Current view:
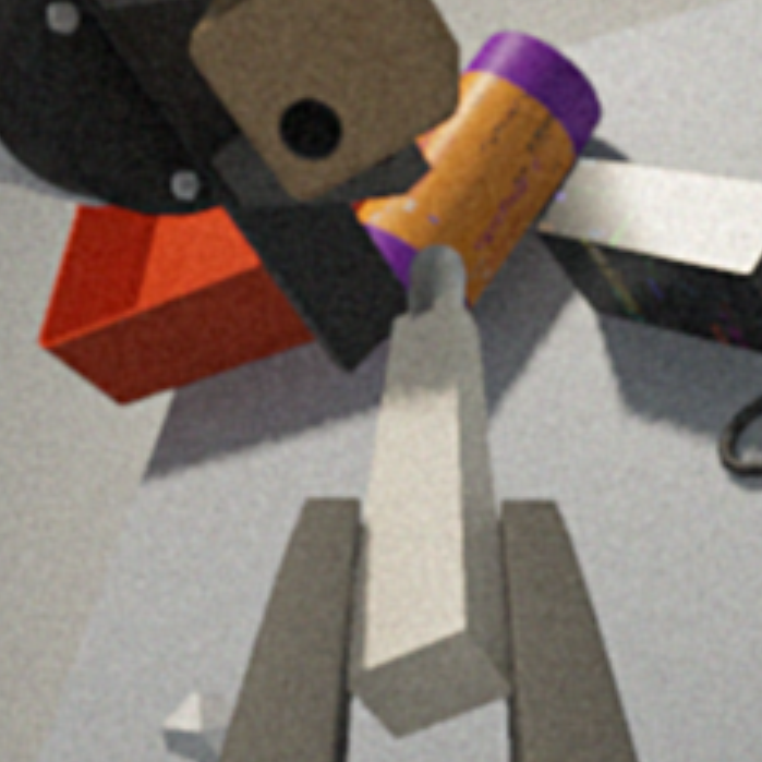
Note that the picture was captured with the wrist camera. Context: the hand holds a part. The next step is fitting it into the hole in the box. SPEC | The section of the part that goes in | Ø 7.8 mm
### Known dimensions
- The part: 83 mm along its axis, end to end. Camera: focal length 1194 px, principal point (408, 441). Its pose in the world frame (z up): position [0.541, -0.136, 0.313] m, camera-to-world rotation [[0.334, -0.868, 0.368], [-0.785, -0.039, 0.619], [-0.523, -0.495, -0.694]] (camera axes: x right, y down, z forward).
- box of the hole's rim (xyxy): [280, 101, 340, 158]

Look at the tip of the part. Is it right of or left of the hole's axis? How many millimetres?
21 mm right

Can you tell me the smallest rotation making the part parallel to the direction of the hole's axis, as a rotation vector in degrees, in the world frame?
[0, -1, -2]

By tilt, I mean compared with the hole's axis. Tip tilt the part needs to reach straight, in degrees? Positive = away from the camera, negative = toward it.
-2°

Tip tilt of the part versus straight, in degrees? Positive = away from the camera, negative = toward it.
+2°

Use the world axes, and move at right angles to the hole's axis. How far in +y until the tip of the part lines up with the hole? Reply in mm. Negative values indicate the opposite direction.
7

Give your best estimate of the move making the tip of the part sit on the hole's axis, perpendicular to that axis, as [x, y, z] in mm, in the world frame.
[4.4, 7.1, 26.1]

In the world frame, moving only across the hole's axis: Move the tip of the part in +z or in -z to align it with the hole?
+z

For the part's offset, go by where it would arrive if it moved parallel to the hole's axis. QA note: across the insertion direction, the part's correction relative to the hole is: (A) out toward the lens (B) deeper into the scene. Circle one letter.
A

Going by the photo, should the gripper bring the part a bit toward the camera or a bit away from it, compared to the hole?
A bit toward the camera, 18 mm.
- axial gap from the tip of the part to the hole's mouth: 0 mm
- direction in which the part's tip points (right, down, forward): [0.03, -0.58, 0.81]
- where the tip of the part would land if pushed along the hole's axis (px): (437, 267)
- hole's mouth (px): (310, 130)
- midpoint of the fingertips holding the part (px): (430, 517)
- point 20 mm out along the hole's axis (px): (292, 195)

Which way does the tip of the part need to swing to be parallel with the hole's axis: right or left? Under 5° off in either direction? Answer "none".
none

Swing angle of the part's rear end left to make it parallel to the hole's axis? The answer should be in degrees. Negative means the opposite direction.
1
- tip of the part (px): (437, 268)
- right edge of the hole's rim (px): (340, 135)
